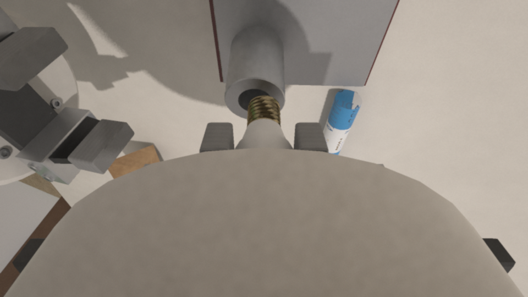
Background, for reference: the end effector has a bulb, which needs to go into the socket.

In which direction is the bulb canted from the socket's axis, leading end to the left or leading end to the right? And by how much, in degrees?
Left, 1°
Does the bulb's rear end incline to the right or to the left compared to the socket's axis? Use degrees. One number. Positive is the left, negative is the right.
-1
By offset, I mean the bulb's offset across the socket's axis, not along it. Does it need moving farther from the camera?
Yes.
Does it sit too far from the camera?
No.
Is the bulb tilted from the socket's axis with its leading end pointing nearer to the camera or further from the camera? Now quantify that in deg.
Further, 4°
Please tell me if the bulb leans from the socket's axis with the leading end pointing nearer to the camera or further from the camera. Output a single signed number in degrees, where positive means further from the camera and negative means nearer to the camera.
4
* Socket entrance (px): (254, 101)
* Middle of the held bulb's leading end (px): (263, 106)
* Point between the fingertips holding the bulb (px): (264, 152)
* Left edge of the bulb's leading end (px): (248, 106)
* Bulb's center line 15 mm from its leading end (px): (263, 137)
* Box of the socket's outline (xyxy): [238, 88, 271, 112]
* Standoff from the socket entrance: 3.9 mm
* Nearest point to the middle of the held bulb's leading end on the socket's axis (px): (254, 108)
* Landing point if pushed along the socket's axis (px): (264, 99)
